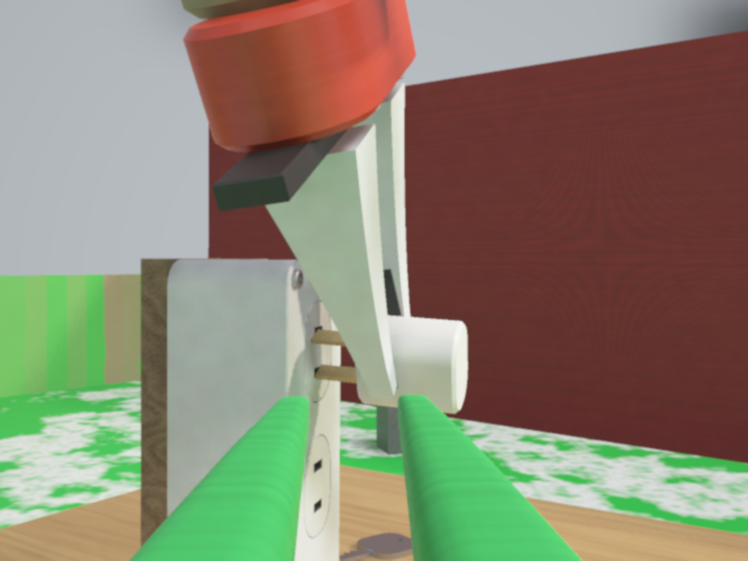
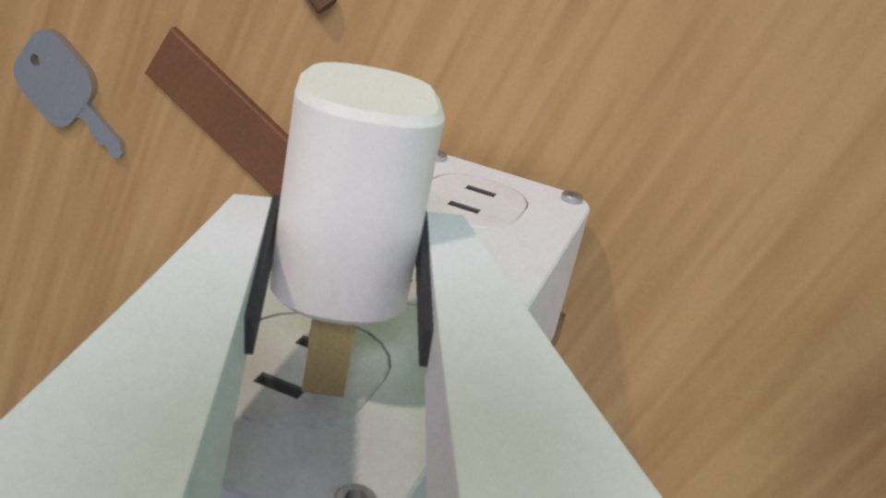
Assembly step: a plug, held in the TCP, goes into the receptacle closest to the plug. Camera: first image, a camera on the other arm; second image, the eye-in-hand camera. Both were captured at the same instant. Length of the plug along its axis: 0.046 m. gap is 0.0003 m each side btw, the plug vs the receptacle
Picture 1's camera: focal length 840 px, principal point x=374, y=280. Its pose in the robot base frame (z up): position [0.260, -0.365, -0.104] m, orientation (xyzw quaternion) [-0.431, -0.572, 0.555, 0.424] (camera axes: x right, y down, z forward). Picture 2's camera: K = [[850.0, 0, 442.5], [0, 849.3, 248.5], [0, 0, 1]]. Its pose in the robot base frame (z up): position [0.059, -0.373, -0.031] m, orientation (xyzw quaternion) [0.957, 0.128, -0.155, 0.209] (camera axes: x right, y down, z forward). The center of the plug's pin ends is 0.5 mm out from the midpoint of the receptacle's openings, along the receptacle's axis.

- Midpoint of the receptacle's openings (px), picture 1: x=318, y=351
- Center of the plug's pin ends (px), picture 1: x=315, y=354
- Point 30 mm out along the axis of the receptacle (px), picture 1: x=411, y=354
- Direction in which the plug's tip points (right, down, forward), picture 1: [-0.96, -0.07, 0.27]
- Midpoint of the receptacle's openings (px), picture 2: x=300, y=365
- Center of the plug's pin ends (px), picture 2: x=324, y=370
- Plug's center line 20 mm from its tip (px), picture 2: x=343, y=256
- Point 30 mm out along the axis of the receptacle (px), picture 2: x=322, y=193
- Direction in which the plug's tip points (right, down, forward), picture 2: [-0.20, 0.90, 0.39]
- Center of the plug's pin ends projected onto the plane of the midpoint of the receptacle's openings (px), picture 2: x=324, y=372
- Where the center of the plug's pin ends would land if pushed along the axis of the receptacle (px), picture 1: x=314, y=353
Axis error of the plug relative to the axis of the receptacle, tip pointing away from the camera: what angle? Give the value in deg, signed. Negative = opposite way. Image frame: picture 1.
0
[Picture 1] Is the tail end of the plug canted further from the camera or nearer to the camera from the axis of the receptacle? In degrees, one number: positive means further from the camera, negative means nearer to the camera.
0
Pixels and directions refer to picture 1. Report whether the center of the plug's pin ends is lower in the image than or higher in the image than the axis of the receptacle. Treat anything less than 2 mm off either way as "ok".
ok
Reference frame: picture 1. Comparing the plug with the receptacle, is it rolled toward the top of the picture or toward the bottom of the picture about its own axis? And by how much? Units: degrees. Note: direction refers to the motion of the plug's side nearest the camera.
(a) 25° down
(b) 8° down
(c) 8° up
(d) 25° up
a
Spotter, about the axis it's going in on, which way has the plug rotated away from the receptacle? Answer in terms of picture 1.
Counterclockwise
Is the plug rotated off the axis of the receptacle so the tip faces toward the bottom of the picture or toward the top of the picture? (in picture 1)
Up
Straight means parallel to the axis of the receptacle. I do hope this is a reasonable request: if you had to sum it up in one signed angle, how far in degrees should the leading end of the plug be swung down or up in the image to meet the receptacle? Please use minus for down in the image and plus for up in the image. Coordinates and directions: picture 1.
-3°
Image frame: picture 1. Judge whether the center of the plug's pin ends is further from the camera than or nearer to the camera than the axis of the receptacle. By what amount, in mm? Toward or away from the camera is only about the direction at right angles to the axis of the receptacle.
4 mm nearer
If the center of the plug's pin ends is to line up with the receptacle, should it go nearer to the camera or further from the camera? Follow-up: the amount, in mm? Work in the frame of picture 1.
4 mm further
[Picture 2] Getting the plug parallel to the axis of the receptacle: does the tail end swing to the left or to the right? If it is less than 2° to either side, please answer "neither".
neither
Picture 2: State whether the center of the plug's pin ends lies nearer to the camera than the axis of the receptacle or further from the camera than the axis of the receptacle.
Nearer
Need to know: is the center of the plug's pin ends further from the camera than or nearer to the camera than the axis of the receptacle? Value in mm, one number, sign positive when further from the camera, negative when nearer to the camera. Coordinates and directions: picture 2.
-1
